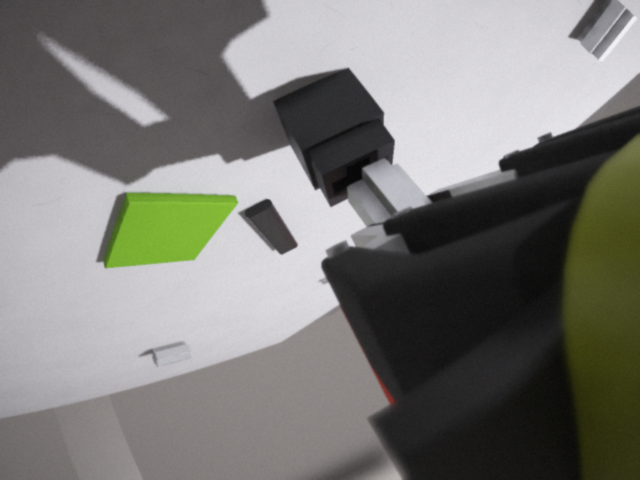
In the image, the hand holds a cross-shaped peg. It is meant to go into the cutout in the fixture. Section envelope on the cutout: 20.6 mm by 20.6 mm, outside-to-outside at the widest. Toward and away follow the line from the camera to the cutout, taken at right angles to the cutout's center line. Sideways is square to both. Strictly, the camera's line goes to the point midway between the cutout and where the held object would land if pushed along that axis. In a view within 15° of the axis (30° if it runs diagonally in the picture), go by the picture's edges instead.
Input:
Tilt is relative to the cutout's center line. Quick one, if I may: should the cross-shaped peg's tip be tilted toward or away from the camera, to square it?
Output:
Toward
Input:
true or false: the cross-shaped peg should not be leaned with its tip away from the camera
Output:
true
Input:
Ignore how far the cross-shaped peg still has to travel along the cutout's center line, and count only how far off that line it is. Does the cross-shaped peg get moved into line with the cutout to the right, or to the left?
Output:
left
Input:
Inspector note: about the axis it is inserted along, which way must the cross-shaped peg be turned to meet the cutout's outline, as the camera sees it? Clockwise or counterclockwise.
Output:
counterclockwise
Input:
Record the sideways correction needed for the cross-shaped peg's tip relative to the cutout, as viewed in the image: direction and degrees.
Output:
Right, 6°
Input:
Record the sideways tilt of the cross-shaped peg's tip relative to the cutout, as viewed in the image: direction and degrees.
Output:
Left, 6°
